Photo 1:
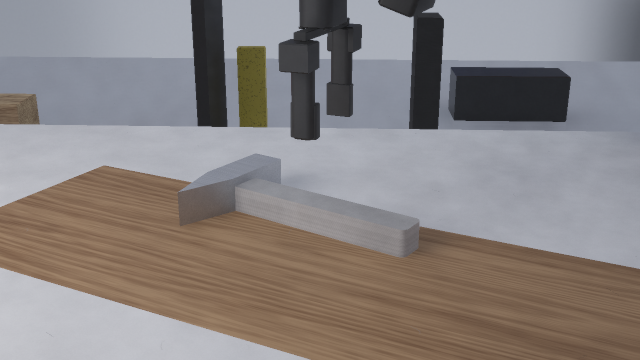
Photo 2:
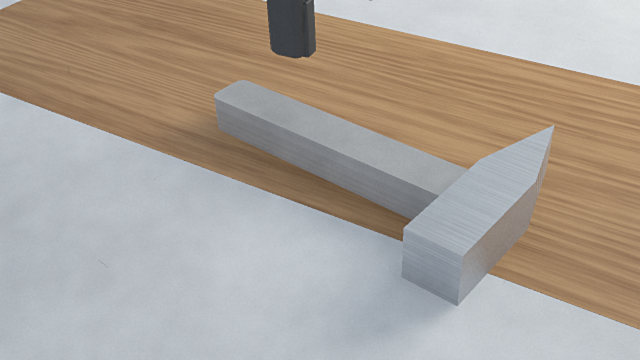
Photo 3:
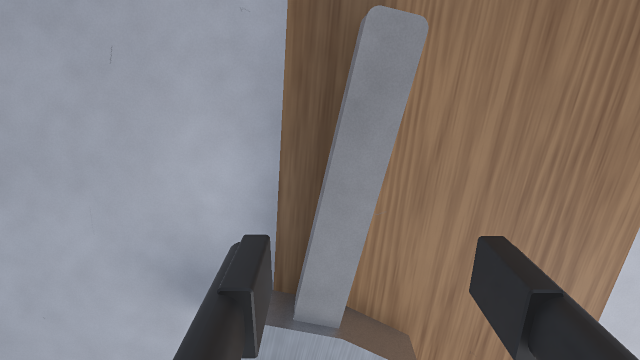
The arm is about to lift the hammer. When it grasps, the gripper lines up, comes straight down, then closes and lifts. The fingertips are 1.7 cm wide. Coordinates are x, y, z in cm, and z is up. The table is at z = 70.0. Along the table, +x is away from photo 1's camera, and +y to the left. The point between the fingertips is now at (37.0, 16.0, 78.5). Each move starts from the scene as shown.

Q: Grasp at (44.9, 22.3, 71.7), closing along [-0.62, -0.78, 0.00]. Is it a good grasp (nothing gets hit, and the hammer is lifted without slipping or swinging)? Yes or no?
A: Yes

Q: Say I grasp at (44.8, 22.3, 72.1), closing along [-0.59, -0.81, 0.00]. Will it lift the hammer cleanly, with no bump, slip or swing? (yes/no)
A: yes

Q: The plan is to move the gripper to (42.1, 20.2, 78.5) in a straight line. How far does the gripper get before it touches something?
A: All the way

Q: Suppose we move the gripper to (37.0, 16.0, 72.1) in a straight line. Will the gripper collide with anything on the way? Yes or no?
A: No

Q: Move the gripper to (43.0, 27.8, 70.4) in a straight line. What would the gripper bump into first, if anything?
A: The hammer

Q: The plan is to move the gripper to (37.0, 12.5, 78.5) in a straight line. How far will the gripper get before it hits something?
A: All the way
